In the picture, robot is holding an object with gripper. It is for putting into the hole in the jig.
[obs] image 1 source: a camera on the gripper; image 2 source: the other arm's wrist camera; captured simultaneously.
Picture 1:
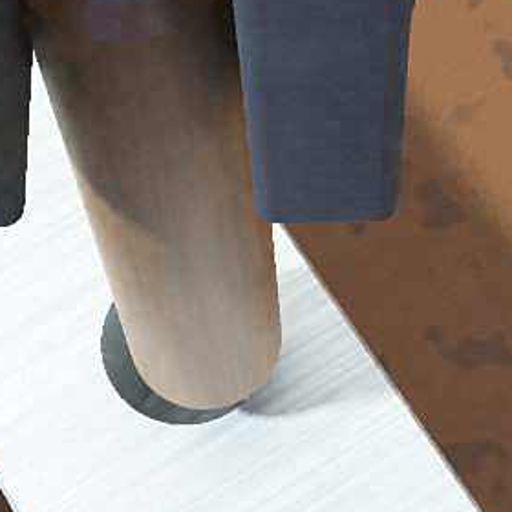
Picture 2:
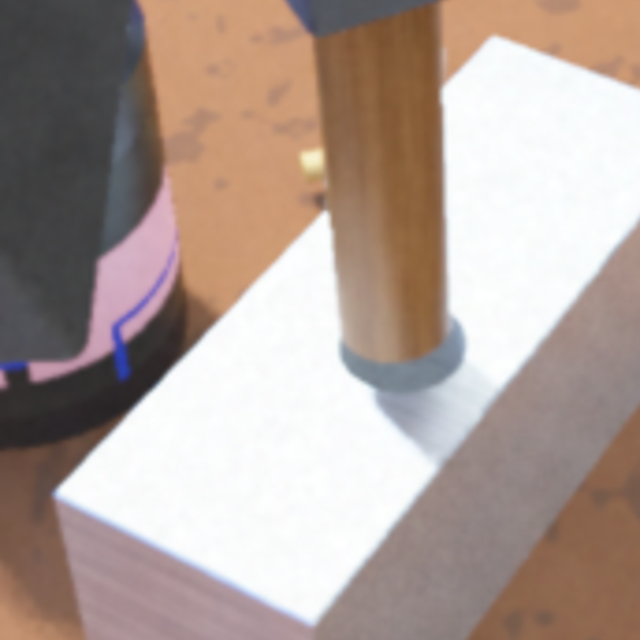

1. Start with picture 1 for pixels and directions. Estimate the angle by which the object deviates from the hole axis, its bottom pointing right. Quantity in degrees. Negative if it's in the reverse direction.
0.0

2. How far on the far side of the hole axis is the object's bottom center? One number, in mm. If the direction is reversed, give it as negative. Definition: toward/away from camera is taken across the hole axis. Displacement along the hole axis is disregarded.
-2.6

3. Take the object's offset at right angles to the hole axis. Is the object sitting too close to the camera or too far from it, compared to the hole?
Too close
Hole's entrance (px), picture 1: (185, 341)
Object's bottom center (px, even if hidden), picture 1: (206, 341)
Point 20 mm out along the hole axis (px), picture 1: (169, 274)
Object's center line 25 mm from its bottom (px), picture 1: (188, 251)
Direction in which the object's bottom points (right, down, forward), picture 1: [0.09, 0.45, 0.89]
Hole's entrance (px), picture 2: (402, 344)
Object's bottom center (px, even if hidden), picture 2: (395, 330)
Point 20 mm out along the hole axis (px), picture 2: (396, 238)
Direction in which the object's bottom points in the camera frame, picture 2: [-0.01, 0.74, 0.67]
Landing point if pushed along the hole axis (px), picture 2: (397, 361)
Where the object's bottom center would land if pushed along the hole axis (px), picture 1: (210, 359)
